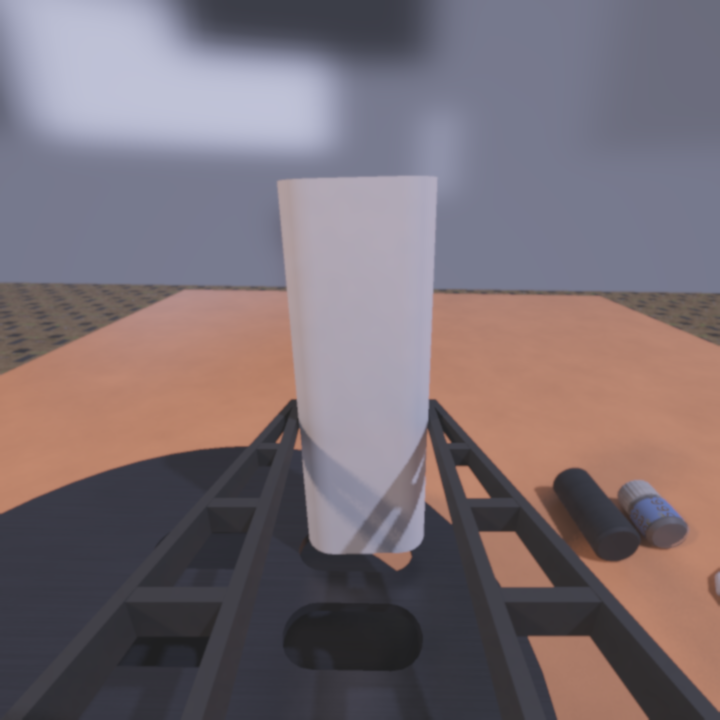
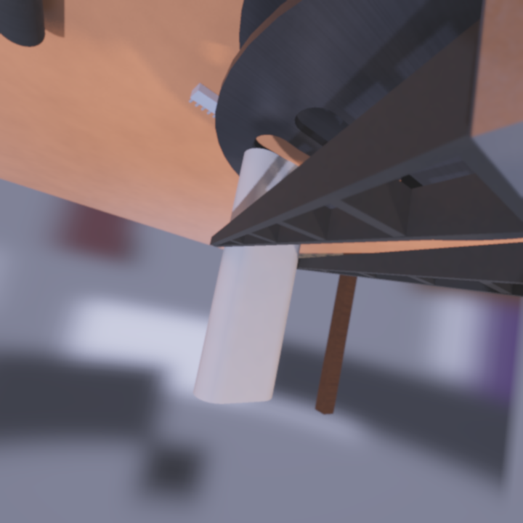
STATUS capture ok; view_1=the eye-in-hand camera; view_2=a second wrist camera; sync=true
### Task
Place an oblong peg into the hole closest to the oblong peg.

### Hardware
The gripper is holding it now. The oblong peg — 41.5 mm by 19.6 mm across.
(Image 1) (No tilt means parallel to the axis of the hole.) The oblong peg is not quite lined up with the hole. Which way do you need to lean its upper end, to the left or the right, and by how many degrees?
To the right, 2°

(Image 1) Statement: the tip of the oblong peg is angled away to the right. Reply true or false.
true

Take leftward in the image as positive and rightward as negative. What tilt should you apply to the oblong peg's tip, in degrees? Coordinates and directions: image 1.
2°

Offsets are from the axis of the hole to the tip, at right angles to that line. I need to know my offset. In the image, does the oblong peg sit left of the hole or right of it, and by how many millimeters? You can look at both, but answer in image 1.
Right of it, 4 mm

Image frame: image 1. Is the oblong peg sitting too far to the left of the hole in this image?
No
